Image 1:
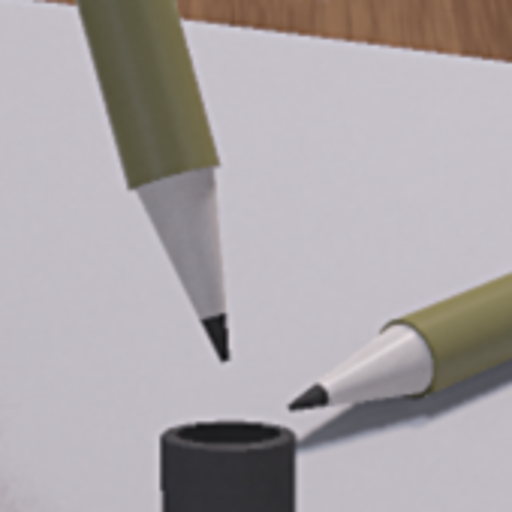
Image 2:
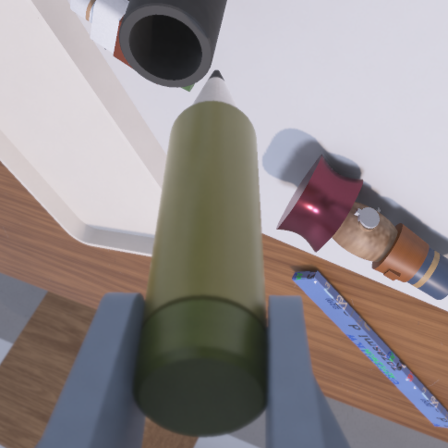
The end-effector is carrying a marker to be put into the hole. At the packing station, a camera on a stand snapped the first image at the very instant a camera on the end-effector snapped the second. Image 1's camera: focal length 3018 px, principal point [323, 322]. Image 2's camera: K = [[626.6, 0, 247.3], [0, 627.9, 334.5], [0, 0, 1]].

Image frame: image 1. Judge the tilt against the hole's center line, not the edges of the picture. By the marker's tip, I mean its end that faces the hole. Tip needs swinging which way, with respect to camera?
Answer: Away from the camera.
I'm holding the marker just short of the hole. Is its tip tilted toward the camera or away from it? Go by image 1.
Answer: Toward the camera.
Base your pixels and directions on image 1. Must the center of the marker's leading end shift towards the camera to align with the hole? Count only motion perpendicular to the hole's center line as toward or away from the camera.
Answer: yes
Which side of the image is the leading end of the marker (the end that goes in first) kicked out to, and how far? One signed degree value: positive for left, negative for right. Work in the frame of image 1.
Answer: -15°
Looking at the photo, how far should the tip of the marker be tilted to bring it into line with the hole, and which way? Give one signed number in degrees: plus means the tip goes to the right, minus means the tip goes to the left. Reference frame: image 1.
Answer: -15°
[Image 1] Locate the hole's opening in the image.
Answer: [228, 433]
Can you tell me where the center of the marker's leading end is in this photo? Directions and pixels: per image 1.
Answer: [225, 362]
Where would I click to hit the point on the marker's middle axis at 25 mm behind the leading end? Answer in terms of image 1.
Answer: [189, 231]
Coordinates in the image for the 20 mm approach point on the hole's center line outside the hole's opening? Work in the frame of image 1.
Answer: [227, 323]
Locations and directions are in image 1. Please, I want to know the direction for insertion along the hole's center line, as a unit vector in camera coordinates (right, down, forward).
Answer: [0.00, 0.99, 0.17]
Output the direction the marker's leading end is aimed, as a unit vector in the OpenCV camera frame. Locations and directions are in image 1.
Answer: [0.27, 0.96, -0.01]
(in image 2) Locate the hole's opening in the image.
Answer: [165, 49]
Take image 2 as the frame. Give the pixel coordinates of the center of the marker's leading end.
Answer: [216, 73]
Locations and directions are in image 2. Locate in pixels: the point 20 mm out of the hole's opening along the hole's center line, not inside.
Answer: [149, 103]
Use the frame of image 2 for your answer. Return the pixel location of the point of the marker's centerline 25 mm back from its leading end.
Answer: [214, 120]
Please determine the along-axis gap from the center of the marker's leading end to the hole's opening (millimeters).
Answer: 10
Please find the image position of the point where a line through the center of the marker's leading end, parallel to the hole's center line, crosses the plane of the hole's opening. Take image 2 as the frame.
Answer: [223, 46]
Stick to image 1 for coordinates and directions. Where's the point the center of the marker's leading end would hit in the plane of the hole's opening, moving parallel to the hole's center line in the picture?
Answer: [225, 416]
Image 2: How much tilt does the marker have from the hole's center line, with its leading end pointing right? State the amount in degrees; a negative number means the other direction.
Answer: -3
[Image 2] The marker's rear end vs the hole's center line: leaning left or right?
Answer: right
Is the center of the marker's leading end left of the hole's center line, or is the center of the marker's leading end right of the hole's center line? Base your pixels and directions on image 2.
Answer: right
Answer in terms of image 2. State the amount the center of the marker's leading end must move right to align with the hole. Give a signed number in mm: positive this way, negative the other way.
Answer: -14
